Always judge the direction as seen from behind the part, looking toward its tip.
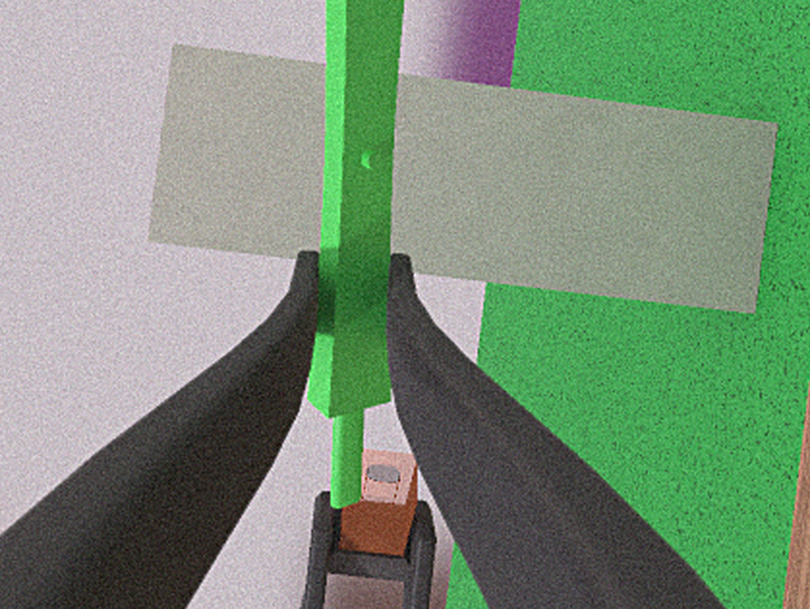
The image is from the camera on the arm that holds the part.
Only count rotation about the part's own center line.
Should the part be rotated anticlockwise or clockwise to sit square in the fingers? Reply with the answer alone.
Clockwise
